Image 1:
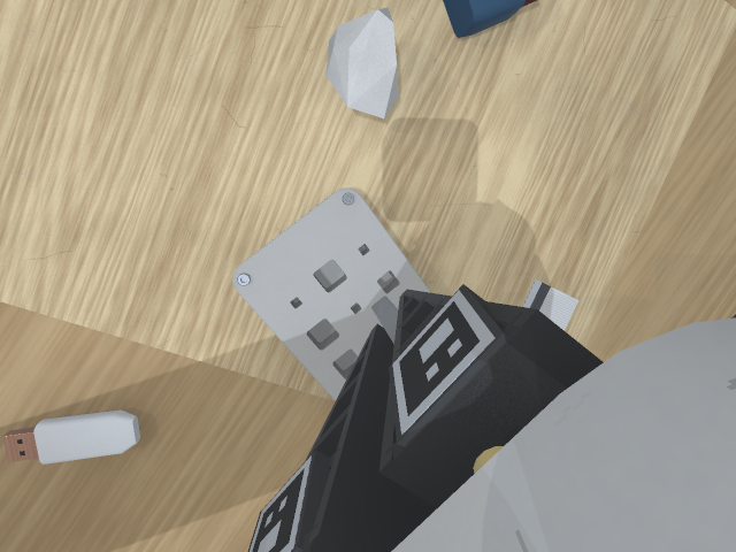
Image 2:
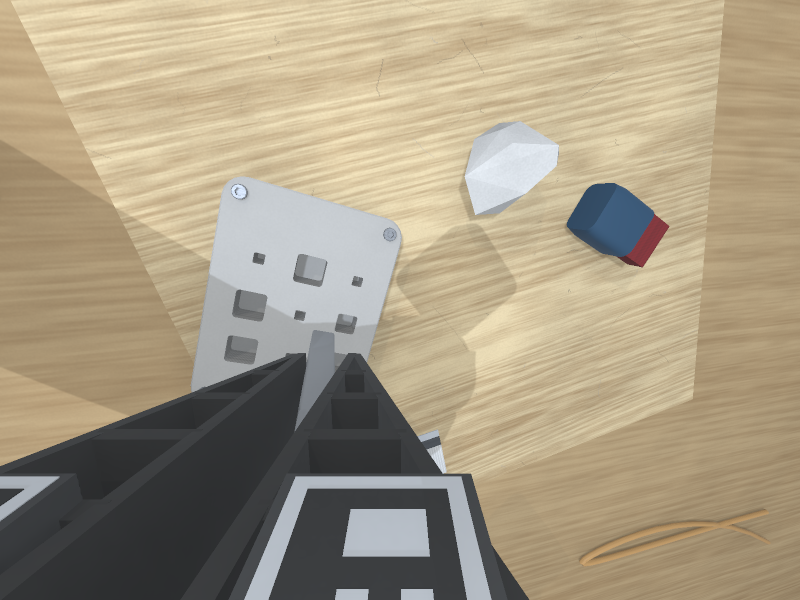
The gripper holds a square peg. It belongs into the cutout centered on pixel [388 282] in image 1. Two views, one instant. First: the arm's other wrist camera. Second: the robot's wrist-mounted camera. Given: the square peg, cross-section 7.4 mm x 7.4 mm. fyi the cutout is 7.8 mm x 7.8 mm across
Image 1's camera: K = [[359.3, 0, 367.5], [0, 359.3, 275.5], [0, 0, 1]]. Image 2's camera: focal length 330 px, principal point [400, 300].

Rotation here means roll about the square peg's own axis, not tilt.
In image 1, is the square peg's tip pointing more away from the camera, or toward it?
away
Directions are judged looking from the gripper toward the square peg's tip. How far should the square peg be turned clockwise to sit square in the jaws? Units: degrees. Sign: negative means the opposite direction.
-14
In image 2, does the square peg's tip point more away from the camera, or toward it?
away
